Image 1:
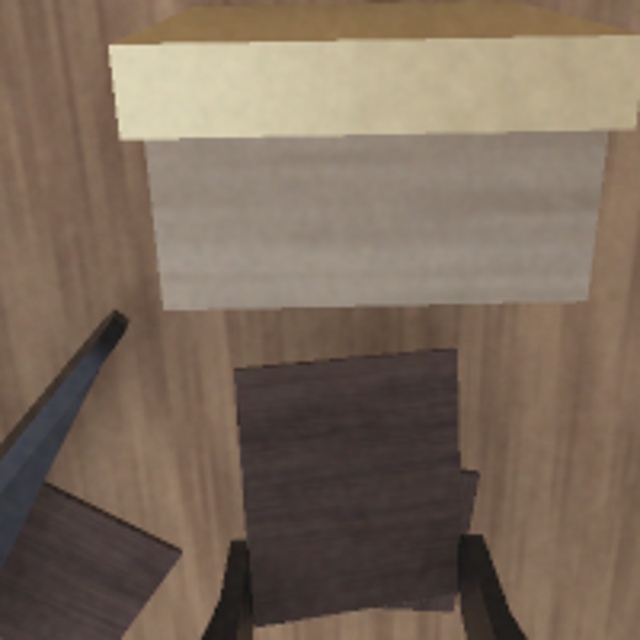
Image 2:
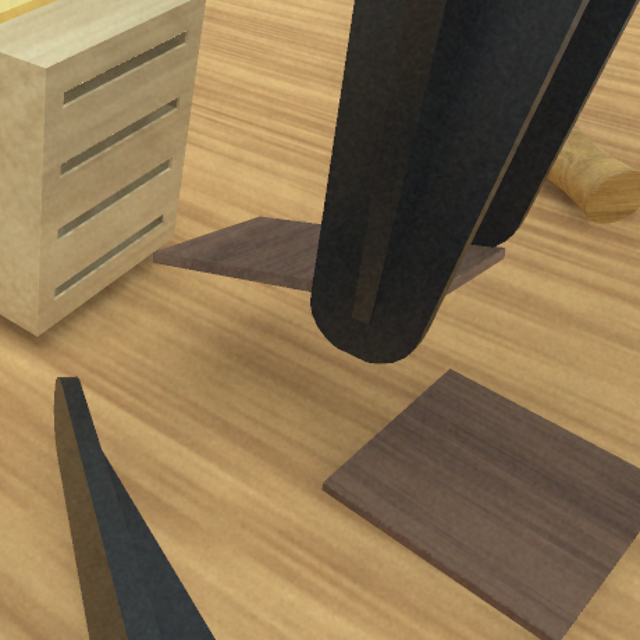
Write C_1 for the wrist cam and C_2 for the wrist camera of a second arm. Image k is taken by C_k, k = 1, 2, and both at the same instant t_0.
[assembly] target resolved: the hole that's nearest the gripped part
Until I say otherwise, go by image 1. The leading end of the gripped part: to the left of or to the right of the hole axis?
left

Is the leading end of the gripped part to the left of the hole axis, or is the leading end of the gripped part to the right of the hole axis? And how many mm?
2.5 mm left

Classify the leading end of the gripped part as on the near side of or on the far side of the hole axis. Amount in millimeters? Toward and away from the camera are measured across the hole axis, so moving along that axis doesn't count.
2.0 mm to the near side

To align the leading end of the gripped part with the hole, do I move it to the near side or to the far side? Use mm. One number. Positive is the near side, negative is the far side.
-2.0

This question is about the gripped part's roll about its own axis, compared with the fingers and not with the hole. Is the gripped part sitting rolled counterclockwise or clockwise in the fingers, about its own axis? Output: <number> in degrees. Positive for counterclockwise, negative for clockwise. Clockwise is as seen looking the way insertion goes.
-15

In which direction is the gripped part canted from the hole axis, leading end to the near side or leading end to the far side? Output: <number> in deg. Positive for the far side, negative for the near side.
16

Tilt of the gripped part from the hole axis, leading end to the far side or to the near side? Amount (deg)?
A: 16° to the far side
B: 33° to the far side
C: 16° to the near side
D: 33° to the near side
A

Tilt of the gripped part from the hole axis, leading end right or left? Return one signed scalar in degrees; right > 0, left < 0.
-2

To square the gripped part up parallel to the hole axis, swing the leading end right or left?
right

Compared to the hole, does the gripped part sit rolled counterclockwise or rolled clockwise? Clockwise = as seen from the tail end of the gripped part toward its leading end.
clockwise
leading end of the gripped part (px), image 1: (348, 358)
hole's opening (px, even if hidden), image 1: (360, 218)
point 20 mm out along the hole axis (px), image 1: (361, 321)
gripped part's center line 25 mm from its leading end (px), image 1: (354, 481)
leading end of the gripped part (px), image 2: (209, 237)
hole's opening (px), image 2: (118, 197)
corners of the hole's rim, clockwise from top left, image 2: (59, 230), (171, 158), (170, 168), (58, 240)
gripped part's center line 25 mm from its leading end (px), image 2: (319, 254)
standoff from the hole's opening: 26.9 mm
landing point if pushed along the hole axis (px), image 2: (112, 194)
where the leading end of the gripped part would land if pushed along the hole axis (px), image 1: (347, 222)

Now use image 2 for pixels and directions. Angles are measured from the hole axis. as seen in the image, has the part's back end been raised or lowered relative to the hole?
it's been raised.

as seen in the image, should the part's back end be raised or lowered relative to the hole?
it should be lowered.
